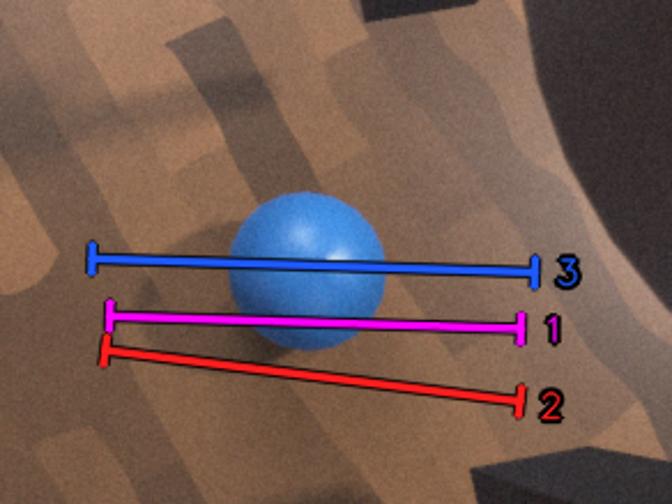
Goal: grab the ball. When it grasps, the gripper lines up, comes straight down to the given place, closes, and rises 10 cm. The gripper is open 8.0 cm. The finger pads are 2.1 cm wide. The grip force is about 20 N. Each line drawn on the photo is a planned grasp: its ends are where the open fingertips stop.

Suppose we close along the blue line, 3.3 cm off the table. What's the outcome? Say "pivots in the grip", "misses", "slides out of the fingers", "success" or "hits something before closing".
misses
